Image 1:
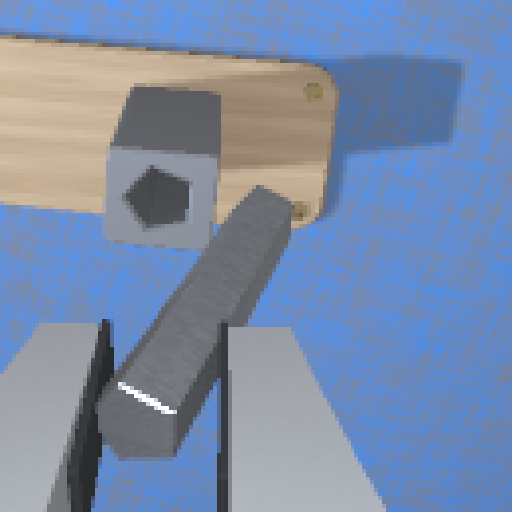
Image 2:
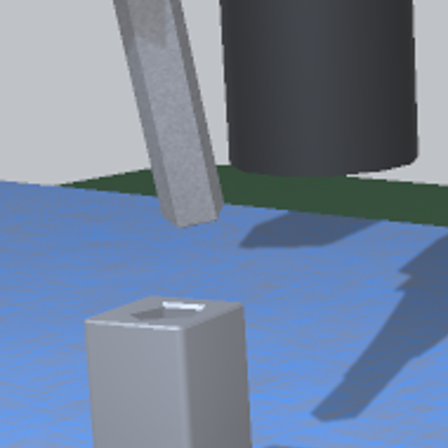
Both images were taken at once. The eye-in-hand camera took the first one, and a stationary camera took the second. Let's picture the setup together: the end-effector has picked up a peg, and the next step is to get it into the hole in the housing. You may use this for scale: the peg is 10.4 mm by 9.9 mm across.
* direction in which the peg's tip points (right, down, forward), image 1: [0.28, -0.20, 0.94]
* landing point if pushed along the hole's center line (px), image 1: [262, 185]
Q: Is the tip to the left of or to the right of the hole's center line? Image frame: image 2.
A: right
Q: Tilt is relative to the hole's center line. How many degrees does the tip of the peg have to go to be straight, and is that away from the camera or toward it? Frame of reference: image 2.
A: 13.8°, toward the camera
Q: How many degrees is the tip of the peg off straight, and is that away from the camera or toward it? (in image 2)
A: 13.8°, away from the camera
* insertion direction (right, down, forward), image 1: [0.01, -0.23, 0.97]
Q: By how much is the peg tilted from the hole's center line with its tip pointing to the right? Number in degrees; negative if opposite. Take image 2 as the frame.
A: 8.2
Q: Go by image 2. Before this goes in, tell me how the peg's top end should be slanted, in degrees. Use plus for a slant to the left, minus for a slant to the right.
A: -8.2°
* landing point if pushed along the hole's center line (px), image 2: [199, 287]
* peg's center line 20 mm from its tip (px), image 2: [170, 104]
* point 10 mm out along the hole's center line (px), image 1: [155, 225]
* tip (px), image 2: [194, 215]
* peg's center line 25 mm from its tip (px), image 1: [222, 285]
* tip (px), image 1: [265, 214]
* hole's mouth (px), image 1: [160, 201]
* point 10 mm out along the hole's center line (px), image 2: [160, 249]
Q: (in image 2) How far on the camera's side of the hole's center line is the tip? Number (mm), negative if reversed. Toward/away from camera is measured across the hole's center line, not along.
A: -17.2
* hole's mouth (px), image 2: [165, 310]
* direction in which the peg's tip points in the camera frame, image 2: [0.11, 0.87, 0.47]
